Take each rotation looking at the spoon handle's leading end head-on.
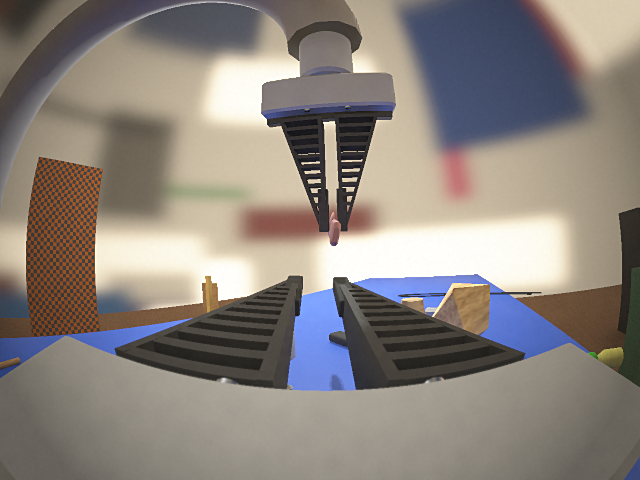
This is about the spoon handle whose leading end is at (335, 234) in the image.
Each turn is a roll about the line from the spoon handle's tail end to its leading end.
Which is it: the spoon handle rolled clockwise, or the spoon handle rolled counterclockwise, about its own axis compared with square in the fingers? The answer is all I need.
Clockwise
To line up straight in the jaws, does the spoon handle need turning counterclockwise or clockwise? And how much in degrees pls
Counterclockwise, 12 degrees
